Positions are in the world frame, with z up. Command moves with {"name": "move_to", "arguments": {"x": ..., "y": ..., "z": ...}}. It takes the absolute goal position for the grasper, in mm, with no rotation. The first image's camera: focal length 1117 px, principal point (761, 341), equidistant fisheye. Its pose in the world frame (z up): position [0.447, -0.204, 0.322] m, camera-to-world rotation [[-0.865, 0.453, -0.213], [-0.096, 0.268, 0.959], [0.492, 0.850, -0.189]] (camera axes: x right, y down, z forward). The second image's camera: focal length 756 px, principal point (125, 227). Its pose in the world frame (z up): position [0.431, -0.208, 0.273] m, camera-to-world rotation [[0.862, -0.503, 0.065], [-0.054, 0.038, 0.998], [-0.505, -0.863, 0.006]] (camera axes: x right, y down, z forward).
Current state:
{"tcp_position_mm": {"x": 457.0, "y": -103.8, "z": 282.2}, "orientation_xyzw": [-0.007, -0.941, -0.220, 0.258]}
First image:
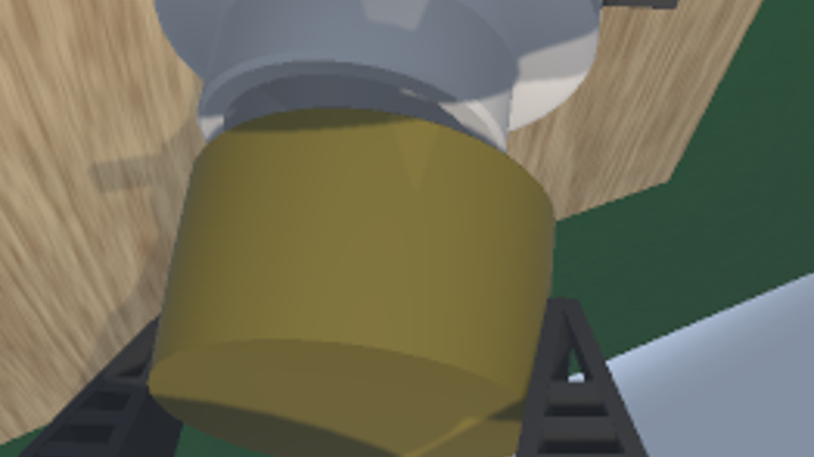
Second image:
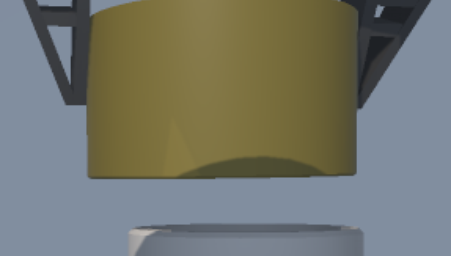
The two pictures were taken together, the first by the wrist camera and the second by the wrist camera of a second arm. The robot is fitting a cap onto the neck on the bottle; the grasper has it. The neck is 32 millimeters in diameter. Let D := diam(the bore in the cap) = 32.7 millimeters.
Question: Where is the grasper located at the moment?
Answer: {"x": 457.0, "y": -103.8, "z": 282.2}

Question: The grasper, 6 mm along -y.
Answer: {"name": "move_to", "arguments": {"x": 457.0, "y": -109.8, "z": 282.2}}

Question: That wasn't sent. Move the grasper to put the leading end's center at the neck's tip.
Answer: {"name": "move_to", "arguments": {"x": 456.4, "y": -103.4, "z": 274.4}}
